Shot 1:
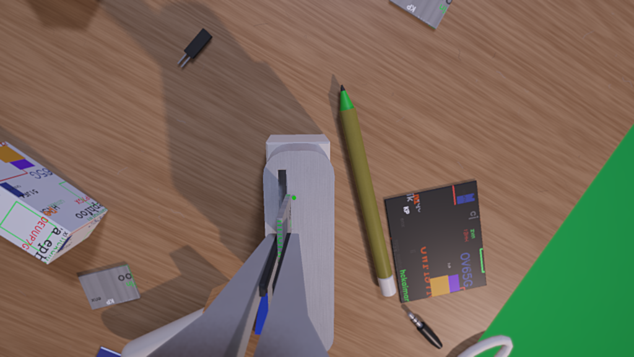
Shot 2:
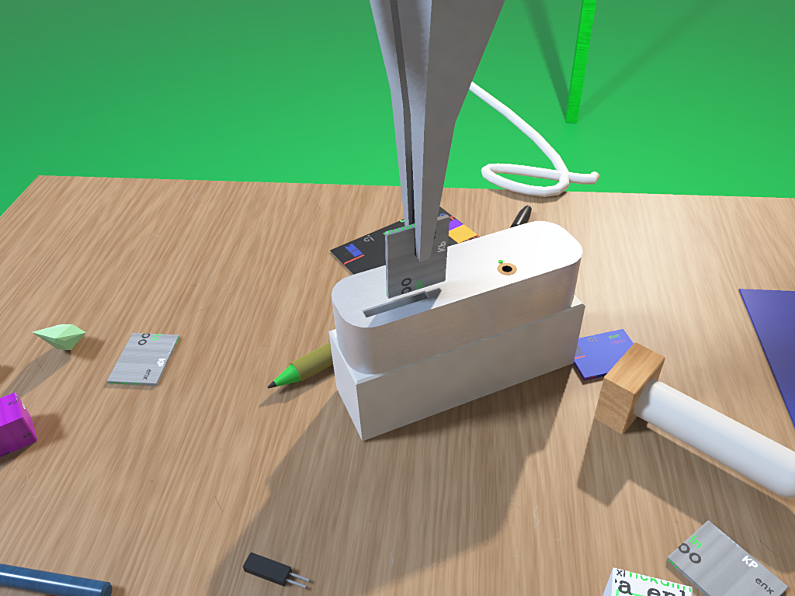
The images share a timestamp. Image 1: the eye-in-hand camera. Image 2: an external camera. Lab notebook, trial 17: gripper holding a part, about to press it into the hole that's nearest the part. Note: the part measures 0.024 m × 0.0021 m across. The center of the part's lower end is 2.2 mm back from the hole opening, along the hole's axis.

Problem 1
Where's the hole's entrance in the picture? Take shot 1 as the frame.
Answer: (282, 197)

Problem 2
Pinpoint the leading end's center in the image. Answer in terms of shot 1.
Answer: (288, 220)

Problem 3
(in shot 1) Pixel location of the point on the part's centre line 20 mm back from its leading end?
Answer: (283, 237)

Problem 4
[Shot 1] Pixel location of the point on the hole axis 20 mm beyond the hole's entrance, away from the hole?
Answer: (280, 212)

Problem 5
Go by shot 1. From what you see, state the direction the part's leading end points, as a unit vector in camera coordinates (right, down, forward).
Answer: [0.02, -0.22, 0.97]

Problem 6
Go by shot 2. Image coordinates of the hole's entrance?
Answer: (395, 304)

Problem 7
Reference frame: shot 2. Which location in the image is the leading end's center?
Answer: (416, 288)

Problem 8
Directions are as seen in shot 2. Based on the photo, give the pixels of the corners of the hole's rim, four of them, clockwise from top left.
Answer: (362, 310), (424, 291), (428, 297), (366, 316)

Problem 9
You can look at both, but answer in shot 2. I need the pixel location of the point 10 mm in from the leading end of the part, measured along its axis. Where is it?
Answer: (416, 269)

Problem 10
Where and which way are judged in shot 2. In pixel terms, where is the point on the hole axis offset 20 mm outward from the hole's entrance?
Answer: (393, 263)

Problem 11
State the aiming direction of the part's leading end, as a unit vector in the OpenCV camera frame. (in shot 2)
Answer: [0.00, 0.69, 0.72]

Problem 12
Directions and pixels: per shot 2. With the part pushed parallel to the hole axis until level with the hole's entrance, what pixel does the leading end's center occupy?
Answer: (416, 292)

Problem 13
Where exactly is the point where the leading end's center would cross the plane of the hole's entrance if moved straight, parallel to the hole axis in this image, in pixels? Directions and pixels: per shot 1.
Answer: (289, 218)

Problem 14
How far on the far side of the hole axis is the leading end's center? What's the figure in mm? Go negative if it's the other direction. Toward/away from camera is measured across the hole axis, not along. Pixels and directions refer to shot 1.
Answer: 9

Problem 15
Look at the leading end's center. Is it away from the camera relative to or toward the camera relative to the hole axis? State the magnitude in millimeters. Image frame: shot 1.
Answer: away, 9 mm

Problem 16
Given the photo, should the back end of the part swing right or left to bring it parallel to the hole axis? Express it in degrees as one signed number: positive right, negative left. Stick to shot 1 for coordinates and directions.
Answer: 5

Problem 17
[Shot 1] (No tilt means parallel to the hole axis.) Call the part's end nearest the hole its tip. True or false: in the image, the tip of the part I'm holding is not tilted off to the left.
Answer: True

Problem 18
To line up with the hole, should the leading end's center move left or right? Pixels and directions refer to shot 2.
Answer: left

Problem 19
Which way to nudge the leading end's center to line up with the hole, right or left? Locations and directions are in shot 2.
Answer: left
